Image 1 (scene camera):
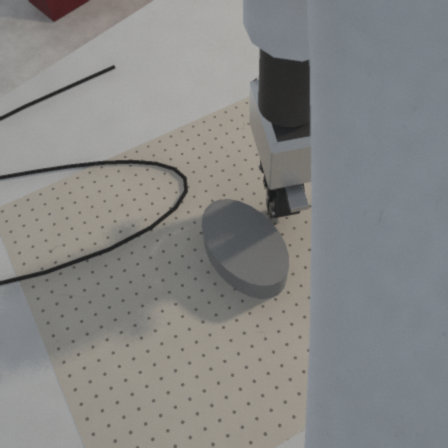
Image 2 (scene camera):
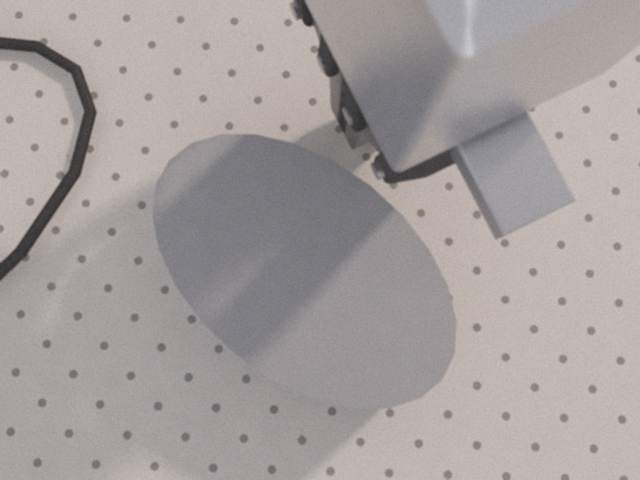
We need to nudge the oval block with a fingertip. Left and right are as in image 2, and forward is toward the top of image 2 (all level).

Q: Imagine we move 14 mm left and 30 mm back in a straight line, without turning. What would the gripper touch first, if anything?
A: The oval block
